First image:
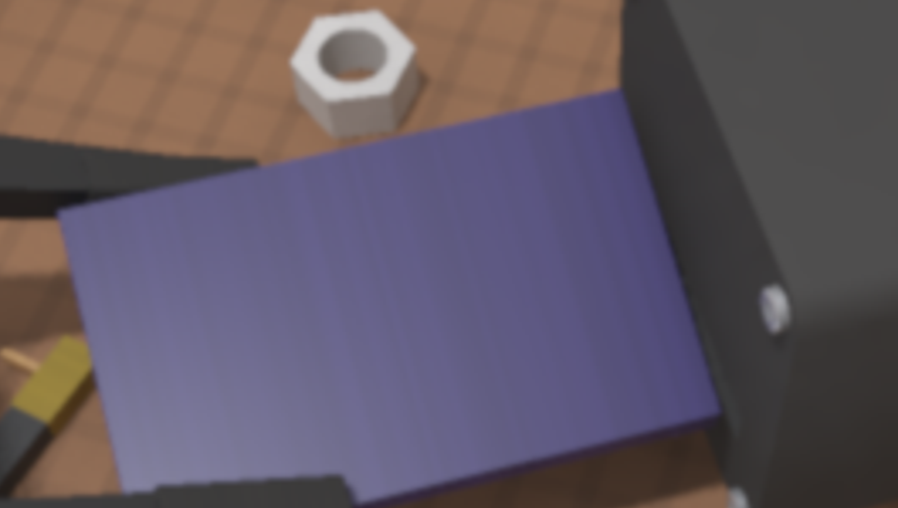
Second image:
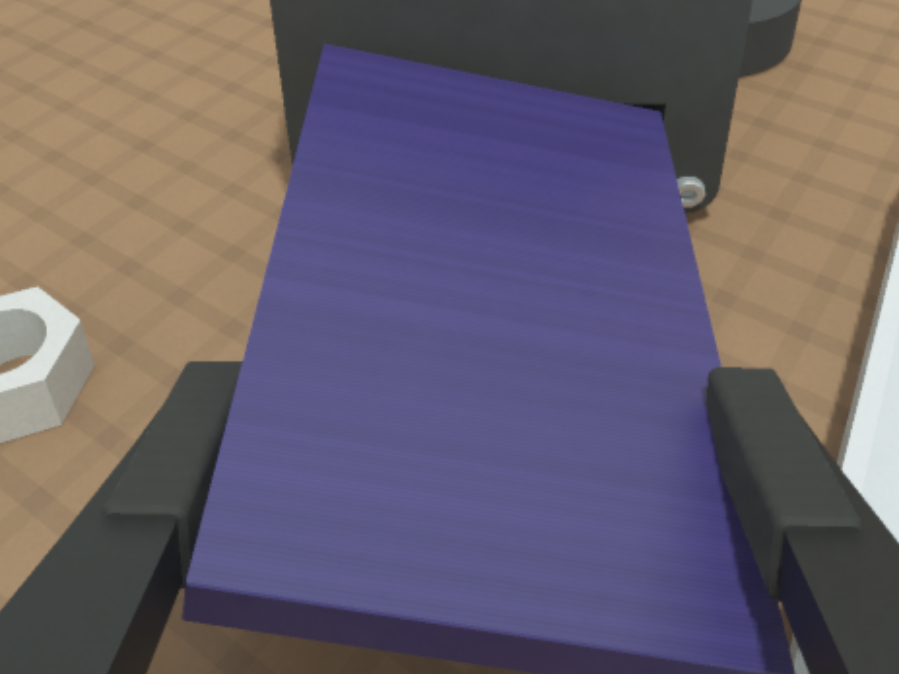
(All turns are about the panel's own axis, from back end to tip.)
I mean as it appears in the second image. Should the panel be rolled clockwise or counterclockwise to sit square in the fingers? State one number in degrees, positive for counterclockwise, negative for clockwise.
13

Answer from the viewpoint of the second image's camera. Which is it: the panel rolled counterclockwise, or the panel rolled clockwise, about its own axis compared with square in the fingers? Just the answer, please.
clockwise

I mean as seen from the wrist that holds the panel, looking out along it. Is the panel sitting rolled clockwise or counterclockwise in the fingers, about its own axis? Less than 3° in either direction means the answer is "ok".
clockwise
